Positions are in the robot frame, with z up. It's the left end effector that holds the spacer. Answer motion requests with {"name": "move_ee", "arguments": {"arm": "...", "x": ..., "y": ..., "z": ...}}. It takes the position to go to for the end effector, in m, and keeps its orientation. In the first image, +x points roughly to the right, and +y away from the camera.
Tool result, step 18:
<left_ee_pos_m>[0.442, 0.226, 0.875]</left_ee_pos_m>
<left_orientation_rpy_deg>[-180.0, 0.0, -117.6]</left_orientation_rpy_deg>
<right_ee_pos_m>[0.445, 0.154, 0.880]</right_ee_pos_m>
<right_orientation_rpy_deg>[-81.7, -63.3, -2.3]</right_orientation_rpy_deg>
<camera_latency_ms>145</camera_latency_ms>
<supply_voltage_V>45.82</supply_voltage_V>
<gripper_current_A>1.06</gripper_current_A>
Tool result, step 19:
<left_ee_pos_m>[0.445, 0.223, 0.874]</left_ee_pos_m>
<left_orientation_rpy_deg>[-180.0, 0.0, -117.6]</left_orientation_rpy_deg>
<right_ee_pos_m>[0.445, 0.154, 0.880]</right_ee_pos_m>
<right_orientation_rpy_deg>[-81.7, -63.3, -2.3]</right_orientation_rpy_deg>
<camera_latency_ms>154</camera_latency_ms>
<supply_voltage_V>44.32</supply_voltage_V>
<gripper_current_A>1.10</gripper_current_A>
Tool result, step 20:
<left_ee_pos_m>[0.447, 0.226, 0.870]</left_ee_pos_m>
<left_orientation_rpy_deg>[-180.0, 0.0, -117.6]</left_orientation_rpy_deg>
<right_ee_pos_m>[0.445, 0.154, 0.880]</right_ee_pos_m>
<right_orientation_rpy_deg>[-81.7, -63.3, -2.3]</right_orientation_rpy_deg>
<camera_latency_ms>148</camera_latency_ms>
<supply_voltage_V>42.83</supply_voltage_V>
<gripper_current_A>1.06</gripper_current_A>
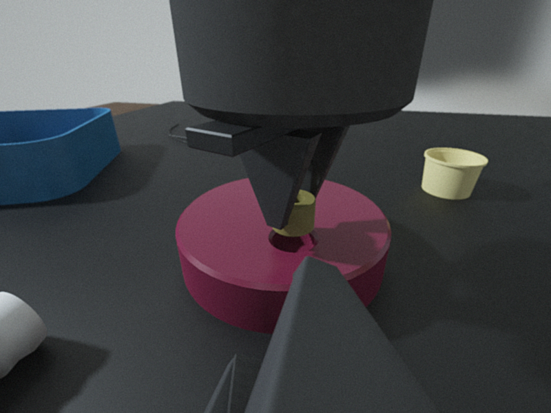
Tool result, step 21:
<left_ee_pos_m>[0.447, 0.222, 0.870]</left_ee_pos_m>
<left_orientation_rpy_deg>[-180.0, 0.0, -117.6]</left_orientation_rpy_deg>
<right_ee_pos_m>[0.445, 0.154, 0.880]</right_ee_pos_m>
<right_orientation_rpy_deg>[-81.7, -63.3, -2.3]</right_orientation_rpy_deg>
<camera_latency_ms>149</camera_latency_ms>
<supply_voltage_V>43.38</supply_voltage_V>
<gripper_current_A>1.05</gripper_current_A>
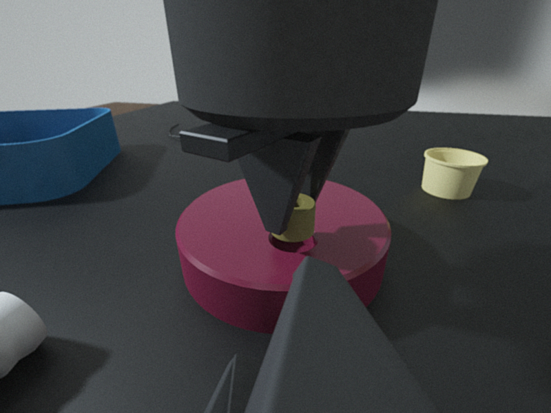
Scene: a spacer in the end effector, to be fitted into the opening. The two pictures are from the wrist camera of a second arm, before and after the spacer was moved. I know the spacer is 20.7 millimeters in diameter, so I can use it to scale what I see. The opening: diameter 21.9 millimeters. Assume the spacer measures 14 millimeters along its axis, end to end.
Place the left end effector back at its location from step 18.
{"name": "move_ee", "arguments": {"arm": "left", "x": 0.442, "y": 0.226, "z": 0.875}}
